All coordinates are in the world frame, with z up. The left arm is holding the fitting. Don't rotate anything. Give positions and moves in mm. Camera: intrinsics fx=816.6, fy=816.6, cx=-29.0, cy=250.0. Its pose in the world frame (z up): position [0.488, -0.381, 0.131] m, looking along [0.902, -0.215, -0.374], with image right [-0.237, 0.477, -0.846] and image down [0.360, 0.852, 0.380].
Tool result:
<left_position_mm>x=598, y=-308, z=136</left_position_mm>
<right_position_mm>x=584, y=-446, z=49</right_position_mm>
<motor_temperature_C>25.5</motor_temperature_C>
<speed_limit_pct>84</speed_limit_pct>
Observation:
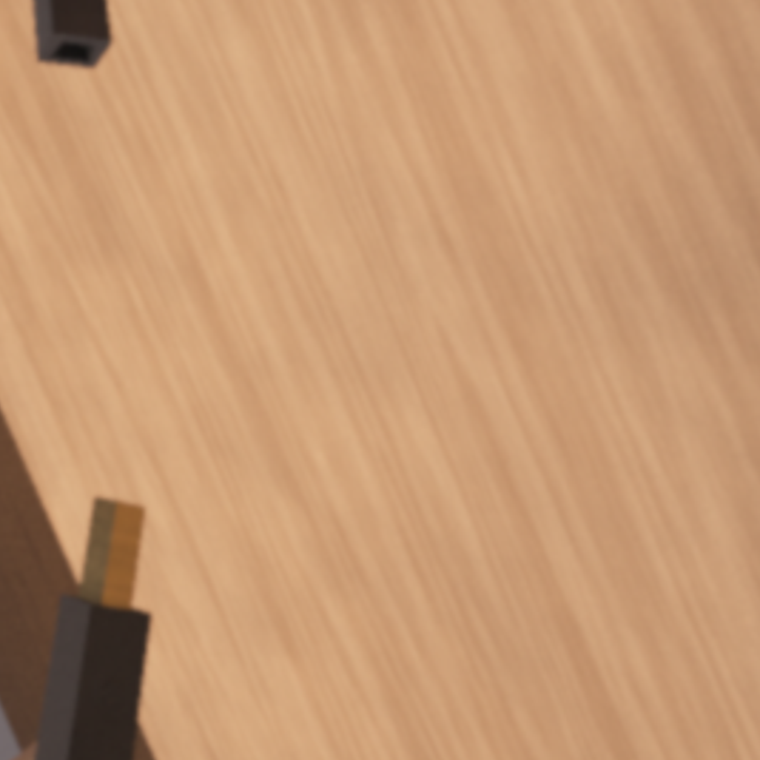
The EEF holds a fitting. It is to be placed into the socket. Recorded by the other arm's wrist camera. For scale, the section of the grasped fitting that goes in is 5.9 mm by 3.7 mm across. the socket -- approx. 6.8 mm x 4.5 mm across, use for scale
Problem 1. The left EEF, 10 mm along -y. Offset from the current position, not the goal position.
x=0, y=-10, z=0
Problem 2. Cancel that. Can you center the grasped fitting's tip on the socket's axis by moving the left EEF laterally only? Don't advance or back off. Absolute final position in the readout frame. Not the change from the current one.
x=598, y=-308, z=136
